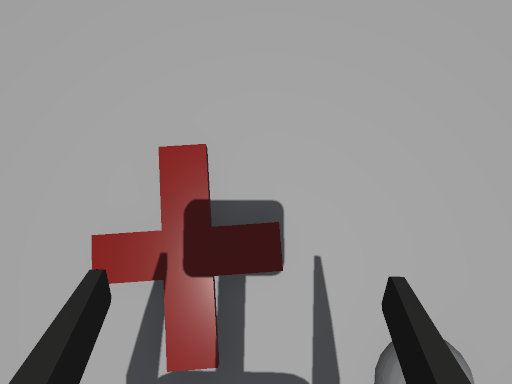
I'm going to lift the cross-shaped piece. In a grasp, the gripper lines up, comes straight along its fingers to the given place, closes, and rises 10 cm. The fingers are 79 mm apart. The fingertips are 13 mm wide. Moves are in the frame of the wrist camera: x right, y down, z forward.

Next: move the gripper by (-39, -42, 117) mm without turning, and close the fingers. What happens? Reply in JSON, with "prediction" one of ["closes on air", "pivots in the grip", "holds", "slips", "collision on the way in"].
{"prediction": "holds"}
